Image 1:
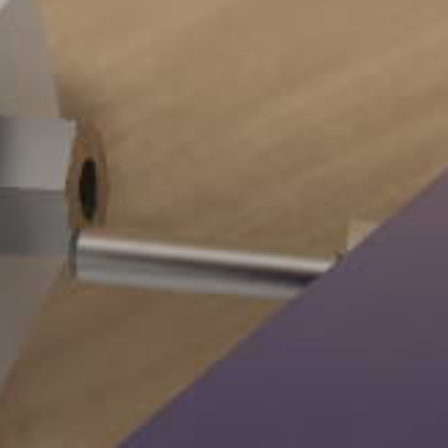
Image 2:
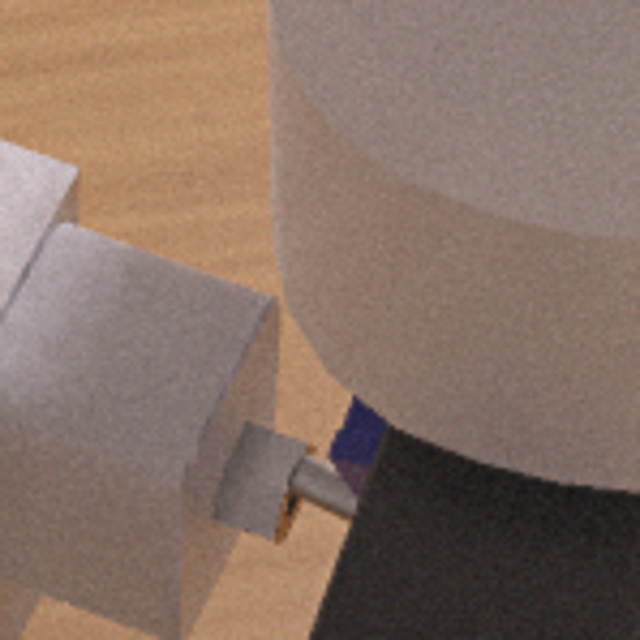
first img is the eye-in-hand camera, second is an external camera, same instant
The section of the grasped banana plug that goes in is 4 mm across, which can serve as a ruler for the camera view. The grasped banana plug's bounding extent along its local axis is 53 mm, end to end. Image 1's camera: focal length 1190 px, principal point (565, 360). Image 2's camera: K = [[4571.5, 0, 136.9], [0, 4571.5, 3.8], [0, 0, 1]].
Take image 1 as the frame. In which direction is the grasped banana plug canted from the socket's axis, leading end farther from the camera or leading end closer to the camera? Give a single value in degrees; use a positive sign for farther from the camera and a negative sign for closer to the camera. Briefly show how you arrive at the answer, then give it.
If it were straight, the grasped banana plug would be seen about 73° from end-on
It's seen about 80° from end-on
Its back end leans 80 - 73 = 7° farther from the camera, so its leading end points closer to the camera
=> -7
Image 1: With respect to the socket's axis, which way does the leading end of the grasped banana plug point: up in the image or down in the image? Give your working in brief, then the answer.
Leading end at (72, 252)
10 mm back along its center line: (226, 267)
If it were straight, that would be at (224, 260)
The difference has a component of 7.7 px down in the image
At about 14.66 px/mm, that's 7.7 / 14.66 = 0.5 mm
Its back end leans asin(0.5 / 10) = 3° that way, so its leading end points up in the image
=> Up
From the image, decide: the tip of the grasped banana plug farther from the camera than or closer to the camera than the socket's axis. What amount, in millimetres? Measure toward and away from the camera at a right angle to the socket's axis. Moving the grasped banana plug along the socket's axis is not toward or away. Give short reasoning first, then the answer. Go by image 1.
Image 1: leading end at (72, 252), socket at (88, 190)
Image 2: leading end at (295, 470), socket at (295, 494)
Let g be the gap along the axis, d the offset away from image 1's camera, and s the offset downward in image 1
s ≈ 4.3 mm
In image 1 it looks -0.9 mm out along the axis: 0.96 g + 0.28 d - 0.01 s = -0.9
In image 2 it looks -2.0 mm across the axis (down is positive): 0.9 d + 0.43 s = -2.0
Solving: g = 0.4 mm, d = -4.3 mm
=> Closer, 4.3 mm
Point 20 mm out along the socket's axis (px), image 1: (374, 206)
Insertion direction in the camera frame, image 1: [-0.99, -0.05, -0.10]
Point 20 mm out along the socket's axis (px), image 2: (501, 570)
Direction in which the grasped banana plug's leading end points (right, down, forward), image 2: [-0.87, -0.42, 0.25]
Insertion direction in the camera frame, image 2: [-0.92, -0.31, 0.24]
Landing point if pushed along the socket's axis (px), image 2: (292, 469)
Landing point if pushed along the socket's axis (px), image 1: (68, 251)
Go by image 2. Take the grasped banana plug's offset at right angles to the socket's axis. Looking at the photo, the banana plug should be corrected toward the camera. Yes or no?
No
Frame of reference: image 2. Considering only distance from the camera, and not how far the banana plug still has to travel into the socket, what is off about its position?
It is too close to the camera
